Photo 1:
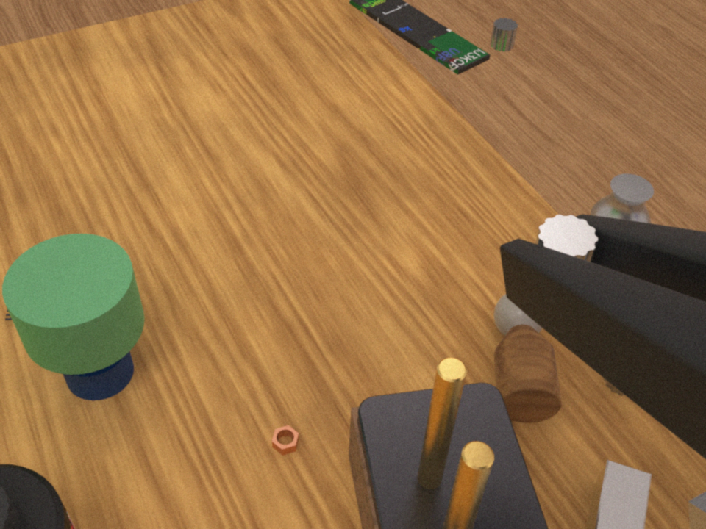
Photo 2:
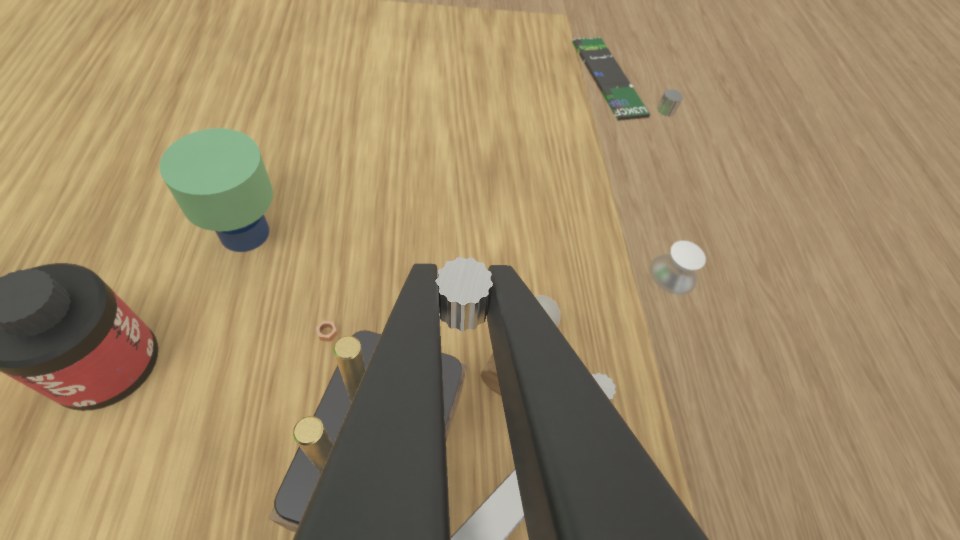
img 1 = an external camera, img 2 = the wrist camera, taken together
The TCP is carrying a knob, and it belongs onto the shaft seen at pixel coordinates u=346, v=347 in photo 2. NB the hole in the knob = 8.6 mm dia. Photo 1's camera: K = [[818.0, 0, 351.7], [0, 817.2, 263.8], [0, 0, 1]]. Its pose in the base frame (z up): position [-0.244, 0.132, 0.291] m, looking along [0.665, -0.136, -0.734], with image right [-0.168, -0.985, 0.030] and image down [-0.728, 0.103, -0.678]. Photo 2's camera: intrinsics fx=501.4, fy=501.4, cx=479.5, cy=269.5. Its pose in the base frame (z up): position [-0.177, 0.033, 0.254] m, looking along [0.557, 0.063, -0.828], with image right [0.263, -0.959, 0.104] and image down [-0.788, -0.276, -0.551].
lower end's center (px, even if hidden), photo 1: (558, 272)
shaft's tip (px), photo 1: (452, 368)
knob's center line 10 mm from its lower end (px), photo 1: (564, 248)
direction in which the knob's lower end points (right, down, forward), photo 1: [0.02, 0.66, 0.75]
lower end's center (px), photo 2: (463, 307)
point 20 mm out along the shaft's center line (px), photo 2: (338, 316)
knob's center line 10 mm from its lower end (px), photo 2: (464, 290)
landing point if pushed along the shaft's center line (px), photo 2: (459, 334)
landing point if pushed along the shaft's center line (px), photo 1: (545, 313)
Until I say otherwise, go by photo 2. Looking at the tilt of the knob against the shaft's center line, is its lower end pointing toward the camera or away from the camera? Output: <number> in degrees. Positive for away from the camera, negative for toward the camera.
0
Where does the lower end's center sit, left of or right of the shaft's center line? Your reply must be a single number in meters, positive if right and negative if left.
+0.0356
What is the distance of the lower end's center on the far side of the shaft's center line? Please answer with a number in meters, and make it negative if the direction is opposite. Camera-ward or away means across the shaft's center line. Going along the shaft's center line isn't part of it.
+0.0016
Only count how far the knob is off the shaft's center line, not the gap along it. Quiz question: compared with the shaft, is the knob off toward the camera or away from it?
Away from it
